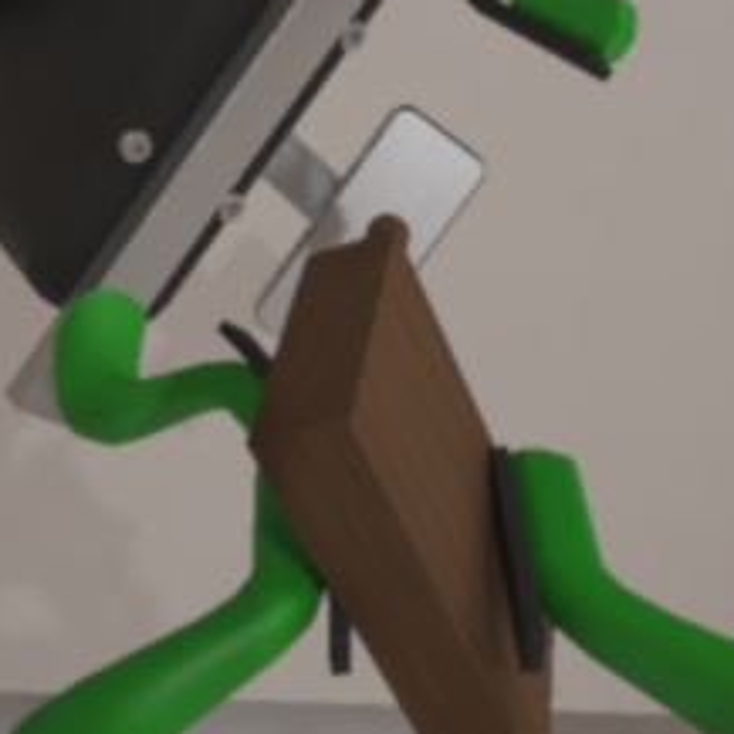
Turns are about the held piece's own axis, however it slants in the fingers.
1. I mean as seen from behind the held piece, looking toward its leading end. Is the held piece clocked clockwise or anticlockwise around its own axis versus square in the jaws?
Anticlockwise
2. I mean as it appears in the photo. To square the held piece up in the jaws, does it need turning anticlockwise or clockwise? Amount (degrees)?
25° clockwise
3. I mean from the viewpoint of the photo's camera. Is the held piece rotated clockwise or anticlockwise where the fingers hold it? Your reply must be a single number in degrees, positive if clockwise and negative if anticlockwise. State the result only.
-25
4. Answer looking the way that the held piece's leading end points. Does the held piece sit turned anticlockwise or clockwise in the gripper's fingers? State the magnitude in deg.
25° anticlockwise
